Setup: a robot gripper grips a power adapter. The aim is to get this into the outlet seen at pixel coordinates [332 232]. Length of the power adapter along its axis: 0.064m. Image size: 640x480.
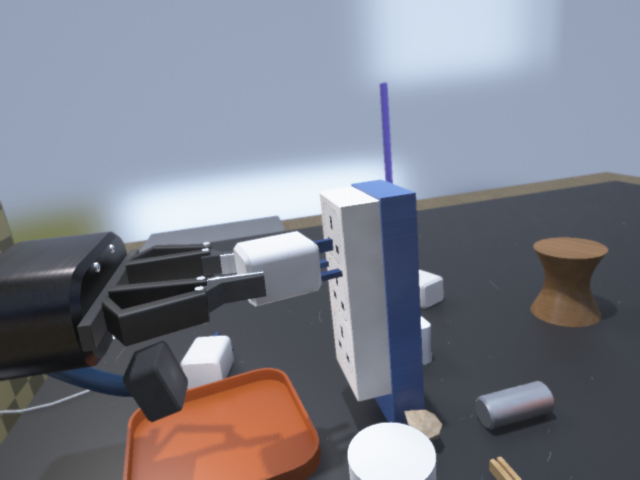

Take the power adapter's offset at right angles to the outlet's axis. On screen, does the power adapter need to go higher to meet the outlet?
Yes

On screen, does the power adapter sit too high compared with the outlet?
No

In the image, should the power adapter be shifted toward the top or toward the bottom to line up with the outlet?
Toward the top

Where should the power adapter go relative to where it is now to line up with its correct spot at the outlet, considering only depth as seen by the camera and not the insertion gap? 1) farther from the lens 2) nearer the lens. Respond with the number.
1

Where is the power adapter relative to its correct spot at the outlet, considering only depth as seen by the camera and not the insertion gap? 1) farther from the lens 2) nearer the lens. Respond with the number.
2

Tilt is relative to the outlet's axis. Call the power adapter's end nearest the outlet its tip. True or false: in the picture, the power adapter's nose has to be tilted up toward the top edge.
False

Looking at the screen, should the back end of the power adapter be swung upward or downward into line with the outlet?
upward

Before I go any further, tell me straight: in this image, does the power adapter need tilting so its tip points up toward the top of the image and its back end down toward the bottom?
No

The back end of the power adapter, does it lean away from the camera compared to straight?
No

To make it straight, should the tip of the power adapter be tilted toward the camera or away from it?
The tip should be tilted 10° toward the camera.

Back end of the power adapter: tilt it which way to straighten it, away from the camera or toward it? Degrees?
Away from the camera, 10°
